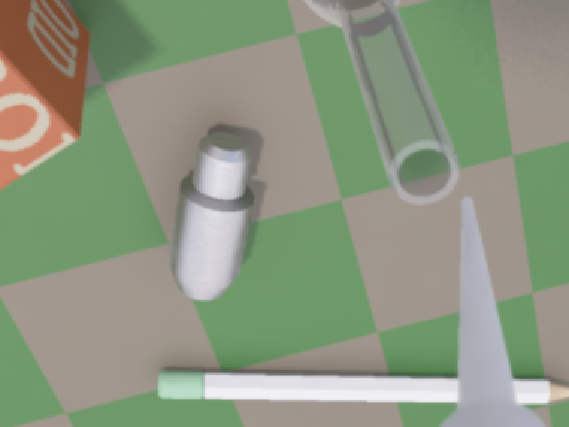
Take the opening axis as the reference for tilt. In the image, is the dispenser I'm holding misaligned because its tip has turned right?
Yes
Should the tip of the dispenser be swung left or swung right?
It should be swung left.
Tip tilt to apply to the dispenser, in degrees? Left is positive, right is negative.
+7°
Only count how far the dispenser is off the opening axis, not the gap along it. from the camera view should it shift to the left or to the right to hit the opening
to the left
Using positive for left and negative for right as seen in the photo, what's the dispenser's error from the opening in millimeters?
-4.2 mm
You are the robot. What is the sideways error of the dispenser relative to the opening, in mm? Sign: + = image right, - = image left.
+4.2 mm
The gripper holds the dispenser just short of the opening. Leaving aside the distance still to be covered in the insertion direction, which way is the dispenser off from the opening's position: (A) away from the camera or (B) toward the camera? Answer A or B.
A
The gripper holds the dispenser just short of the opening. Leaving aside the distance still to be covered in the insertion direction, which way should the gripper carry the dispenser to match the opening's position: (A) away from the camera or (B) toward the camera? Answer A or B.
B
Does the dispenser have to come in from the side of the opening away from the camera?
Yes
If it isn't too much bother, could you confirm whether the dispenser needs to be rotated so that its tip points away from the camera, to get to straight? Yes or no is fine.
No
